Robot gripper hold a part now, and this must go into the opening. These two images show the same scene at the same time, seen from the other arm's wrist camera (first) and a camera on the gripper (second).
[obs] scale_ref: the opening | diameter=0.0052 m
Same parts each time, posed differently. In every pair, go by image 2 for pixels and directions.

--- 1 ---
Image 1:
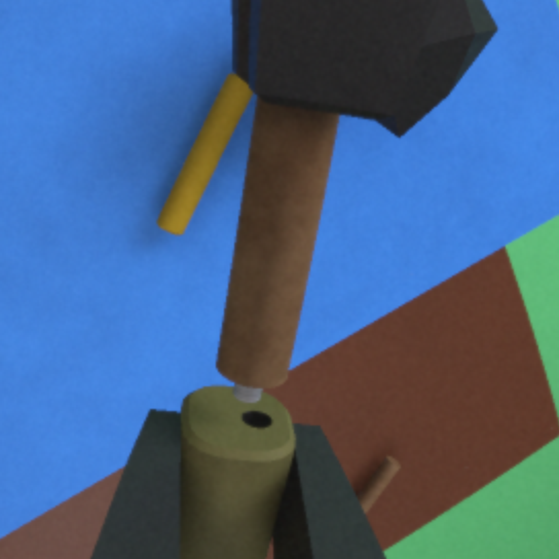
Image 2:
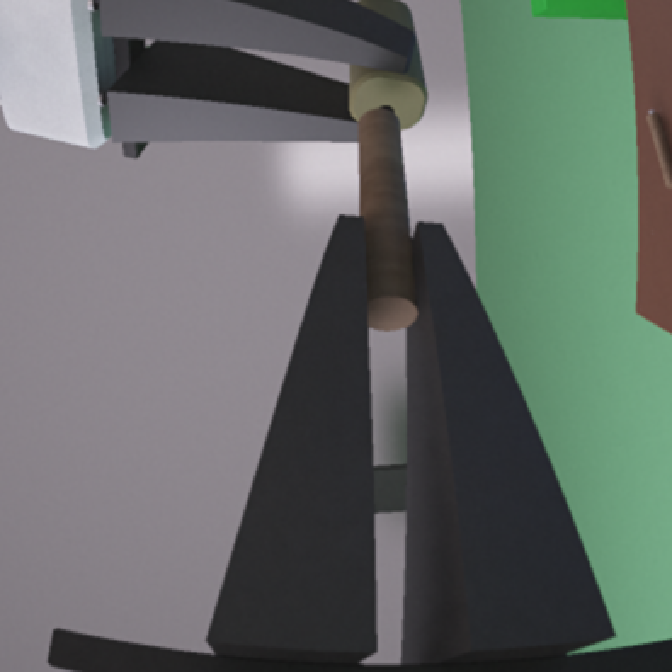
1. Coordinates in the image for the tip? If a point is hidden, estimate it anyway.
[378, 115]

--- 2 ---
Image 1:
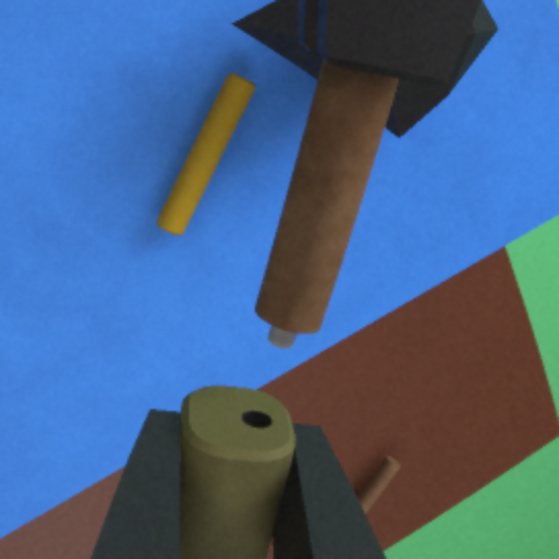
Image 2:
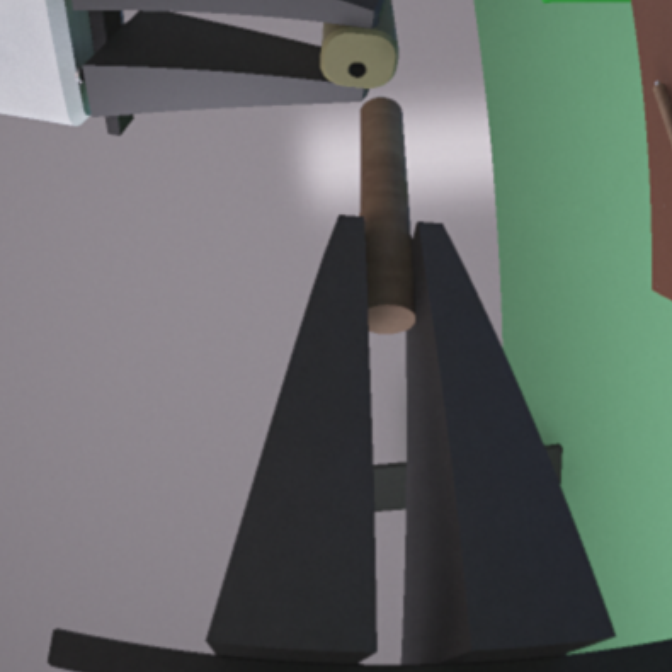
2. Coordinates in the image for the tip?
[380, 102]

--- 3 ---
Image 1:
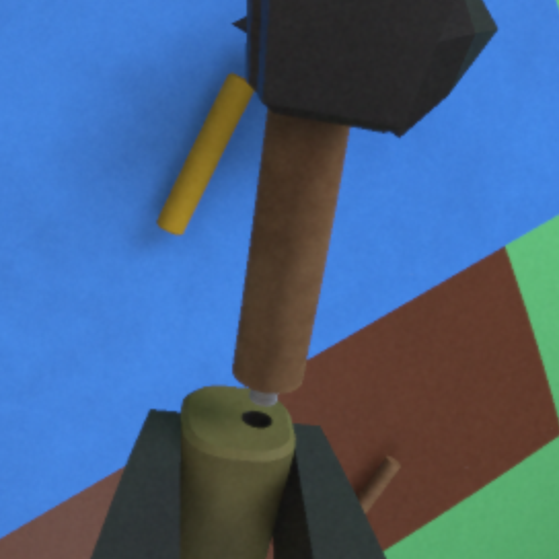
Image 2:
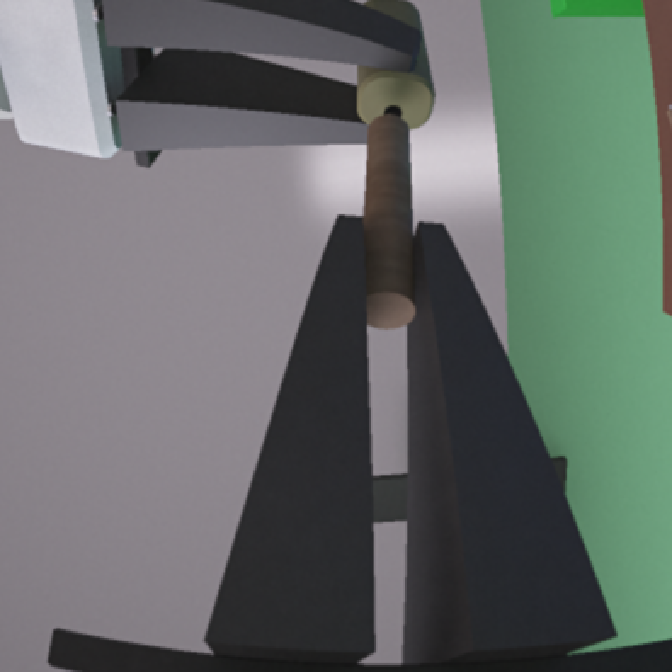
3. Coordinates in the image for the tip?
[388, 122]

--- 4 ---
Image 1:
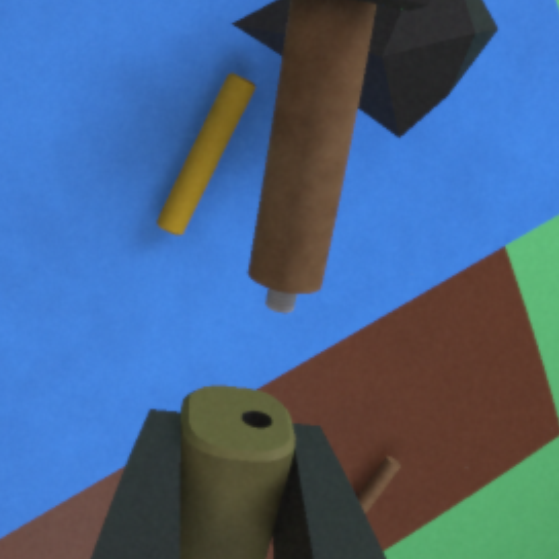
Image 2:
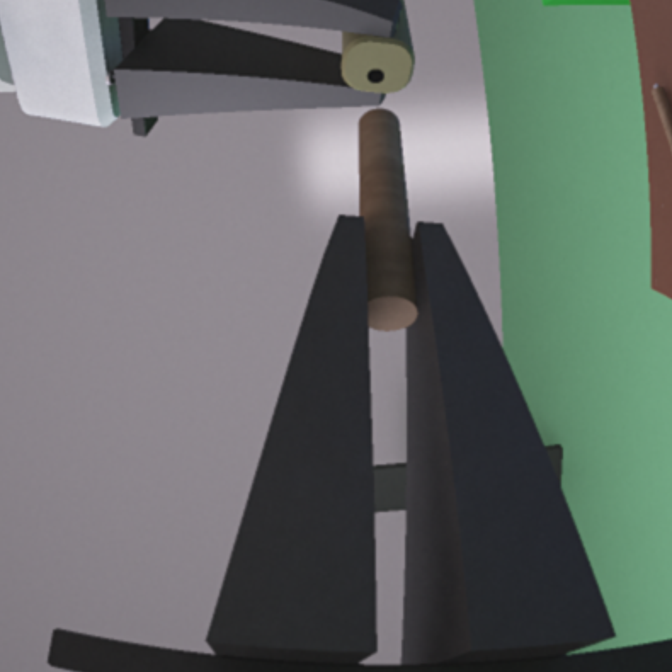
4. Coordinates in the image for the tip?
[378, 115]

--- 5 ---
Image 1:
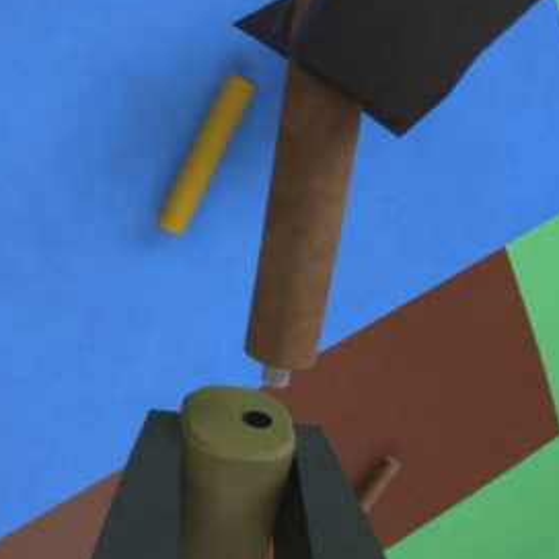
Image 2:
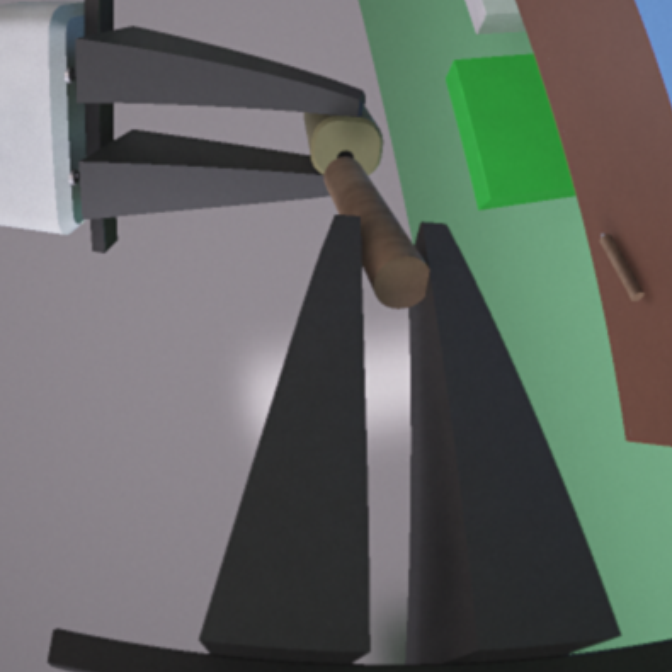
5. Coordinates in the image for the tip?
[340, 170]

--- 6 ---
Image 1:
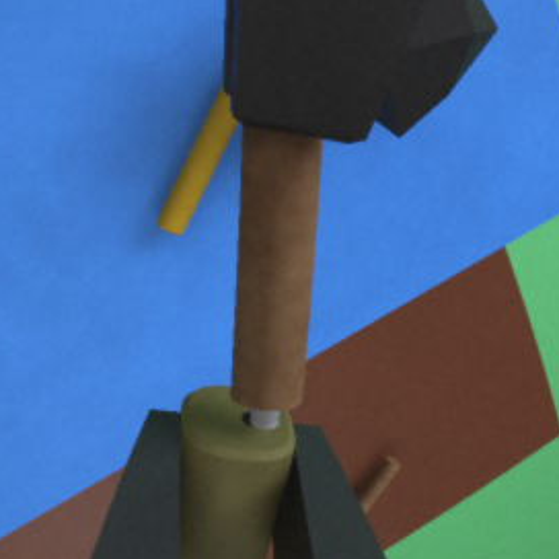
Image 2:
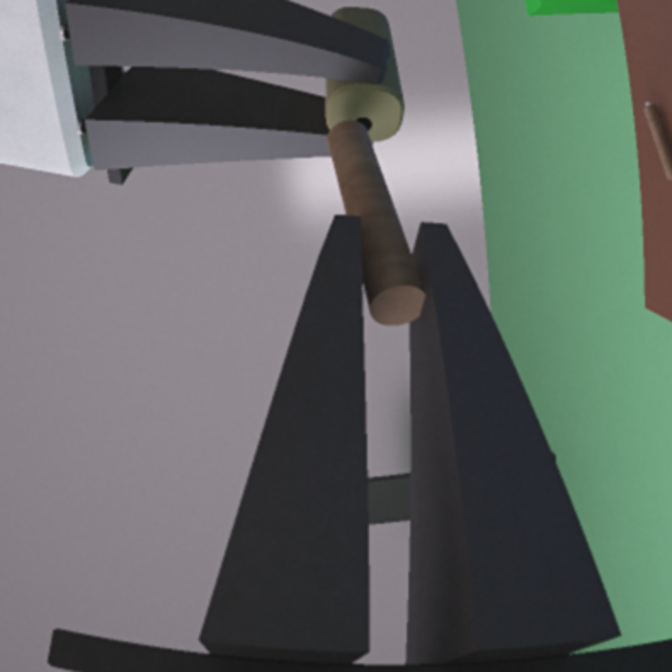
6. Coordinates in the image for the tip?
[345, 129]
